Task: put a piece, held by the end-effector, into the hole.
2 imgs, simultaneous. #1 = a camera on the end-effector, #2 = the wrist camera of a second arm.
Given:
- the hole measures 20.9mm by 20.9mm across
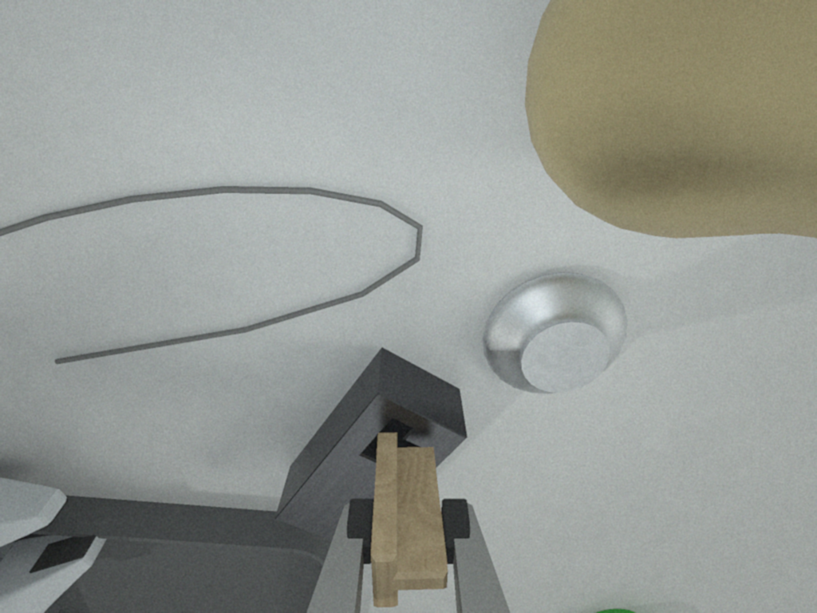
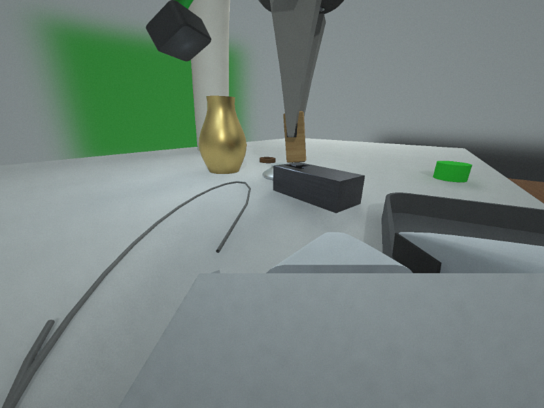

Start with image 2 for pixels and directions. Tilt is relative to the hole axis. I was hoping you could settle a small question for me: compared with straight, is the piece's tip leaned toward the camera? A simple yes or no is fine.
Yes
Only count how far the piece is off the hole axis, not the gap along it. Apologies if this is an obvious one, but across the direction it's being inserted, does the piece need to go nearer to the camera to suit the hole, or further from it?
nearer
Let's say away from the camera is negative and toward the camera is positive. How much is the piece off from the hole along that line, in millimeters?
-2.2 mm
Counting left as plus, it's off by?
2.7 mm
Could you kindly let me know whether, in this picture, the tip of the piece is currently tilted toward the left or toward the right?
The tip is tilted toward the right.
